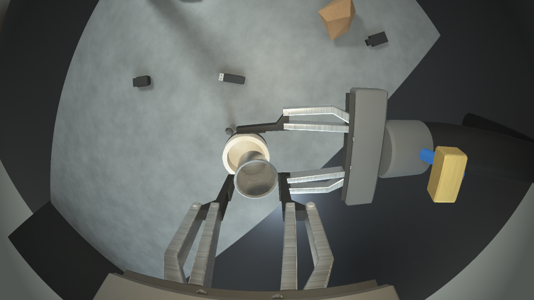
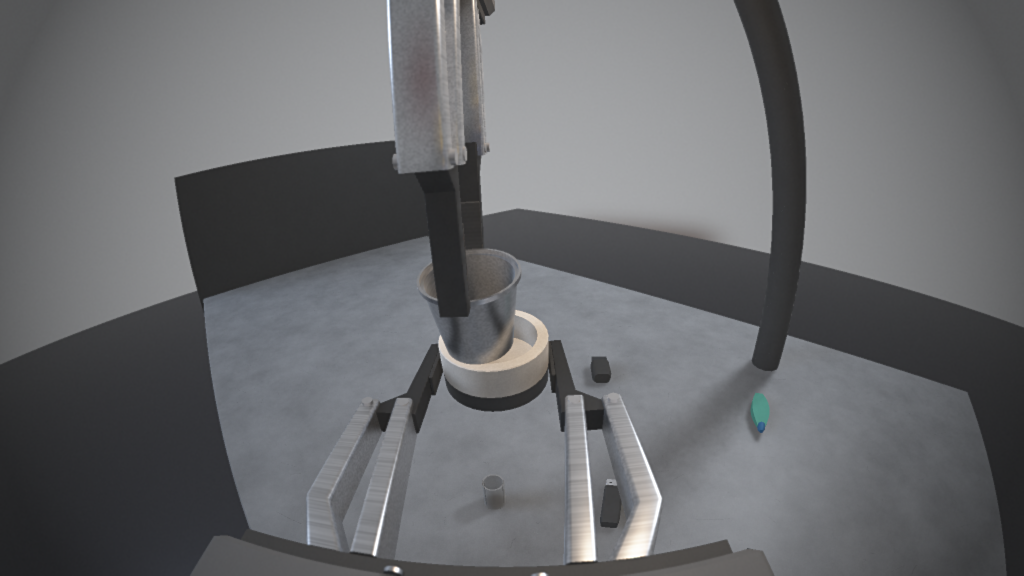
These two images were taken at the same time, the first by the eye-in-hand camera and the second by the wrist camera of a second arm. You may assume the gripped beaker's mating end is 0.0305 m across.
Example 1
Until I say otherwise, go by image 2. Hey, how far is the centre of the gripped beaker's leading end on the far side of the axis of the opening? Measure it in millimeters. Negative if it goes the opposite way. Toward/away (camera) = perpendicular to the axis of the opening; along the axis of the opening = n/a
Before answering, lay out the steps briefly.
Image 2: leading end at (479, 341), opening at (492, 335)
Image 1: leading end at (252, 163), opening at (245, 158)
Let g be the gap along the axis, d the offset away from image 2's camera, and s the offset to the right in image 2
s ≈ -6.2 mm
In image 2 it looks -1.8 mm out along the axis: 0.83 g + 0.56 d + 0.01 s = -1.8
In image 1 it looks 7.3 mm across the axis (right is positive): -0.96 d - 0.27 s = 7.3
Solving: g = 1.9 mm, d = -5.9 mm
Answer: -5.9

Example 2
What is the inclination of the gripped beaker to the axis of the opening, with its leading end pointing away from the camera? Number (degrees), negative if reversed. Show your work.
If it were straight, the gripped beaker would be seen about 55° from end-on
It's seen about 50° from end-on
Its rear end leans 55 - 50 = 5° towards the camera, so its leading end points away from the camera
Answer: 5

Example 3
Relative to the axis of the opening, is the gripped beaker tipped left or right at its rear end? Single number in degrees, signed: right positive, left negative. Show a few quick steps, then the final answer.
Leading end at (479, 341)
30 mm back along its center line: (470, 284)
If it were straight, that would be at (472, 281)
The difference has a component of 2.8 px left
At about 2.45 px/mm, that's 2.8 / 2.45 = 1.1 mm
Its rear end leans asin(1.1 / 30) = 2° that way, so its leading end points right
Answer: -2
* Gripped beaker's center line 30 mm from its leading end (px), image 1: (255, 177)
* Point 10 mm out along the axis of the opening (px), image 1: (245, 162)
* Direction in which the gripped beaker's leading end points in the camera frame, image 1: [-0.16, -0.37, 0.91]
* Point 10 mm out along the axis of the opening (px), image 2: (491, 317)
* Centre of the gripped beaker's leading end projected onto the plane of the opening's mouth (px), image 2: (480, 344)
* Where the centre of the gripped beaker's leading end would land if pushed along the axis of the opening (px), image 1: (252, 162)
